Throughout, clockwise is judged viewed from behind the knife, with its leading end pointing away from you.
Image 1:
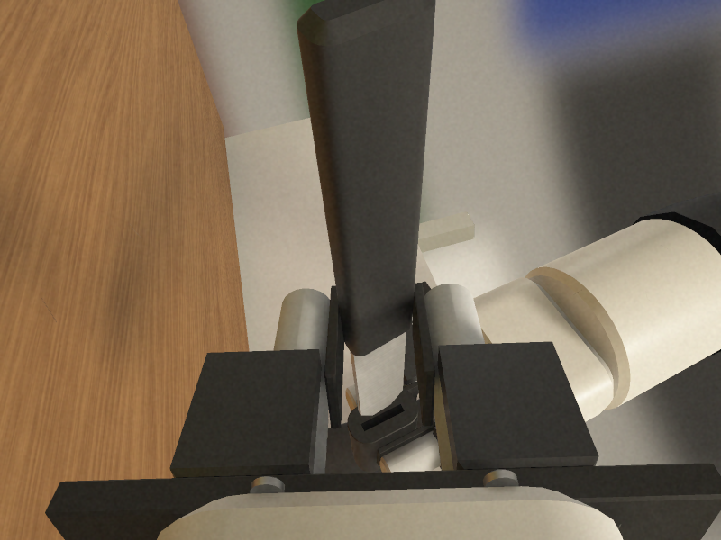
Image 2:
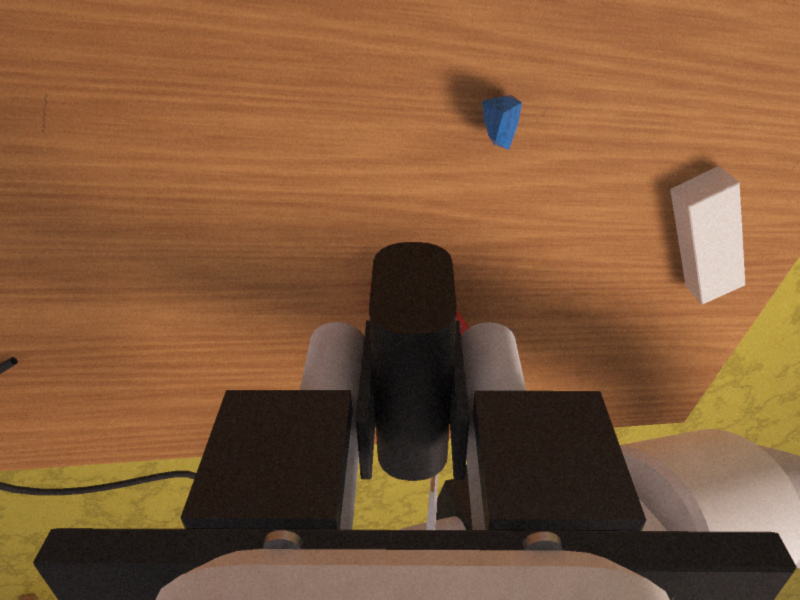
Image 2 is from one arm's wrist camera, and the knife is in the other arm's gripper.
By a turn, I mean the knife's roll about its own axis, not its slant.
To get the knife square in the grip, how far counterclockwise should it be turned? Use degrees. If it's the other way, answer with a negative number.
-31
